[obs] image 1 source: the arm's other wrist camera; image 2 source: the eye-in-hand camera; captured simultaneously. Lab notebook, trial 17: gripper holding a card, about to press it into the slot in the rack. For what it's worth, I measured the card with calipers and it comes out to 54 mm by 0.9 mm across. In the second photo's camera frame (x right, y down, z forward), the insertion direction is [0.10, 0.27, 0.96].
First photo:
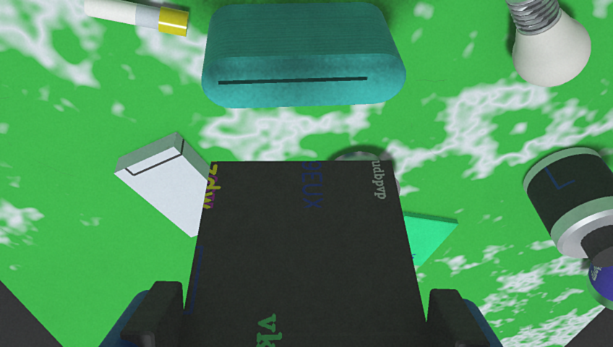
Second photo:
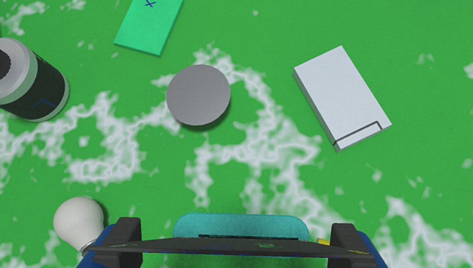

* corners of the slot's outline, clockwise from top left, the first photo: [219, 80], [365, 76], [365, 80], [220, 84]
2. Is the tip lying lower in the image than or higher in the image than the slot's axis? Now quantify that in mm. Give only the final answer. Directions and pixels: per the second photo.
0 mm
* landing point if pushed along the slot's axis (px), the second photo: [247, 237]
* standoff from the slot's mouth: 42 mm
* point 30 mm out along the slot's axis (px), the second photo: [242, 238]
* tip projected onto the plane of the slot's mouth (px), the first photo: [293, 80]
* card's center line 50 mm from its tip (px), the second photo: [236, 244]
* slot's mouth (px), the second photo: [247, 237]
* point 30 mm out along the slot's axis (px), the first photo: [299, 134]
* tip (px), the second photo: [240, 239]
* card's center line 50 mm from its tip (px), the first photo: [304, 319]
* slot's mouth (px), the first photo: [293, 80]
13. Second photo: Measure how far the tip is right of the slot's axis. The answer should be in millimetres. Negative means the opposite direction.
0
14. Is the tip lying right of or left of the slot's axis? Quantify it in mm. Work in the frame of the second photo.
0 mm
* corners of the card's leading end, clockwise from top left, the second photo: [181, 237], [301, 240], [301, 242], [181, 239]
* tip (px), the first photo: [301, 161]
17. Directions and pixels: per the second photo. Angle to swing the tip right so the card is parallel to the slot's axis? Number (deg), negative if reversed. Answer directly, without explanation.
+3.5
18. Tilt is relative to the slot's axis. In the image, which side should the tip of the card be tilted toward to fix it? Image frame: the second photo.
Right
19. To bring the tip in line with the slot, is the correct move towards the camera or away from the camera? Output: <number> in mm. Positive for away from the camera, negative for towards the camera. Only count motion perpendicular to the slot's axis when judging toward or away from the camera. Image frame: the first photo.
0
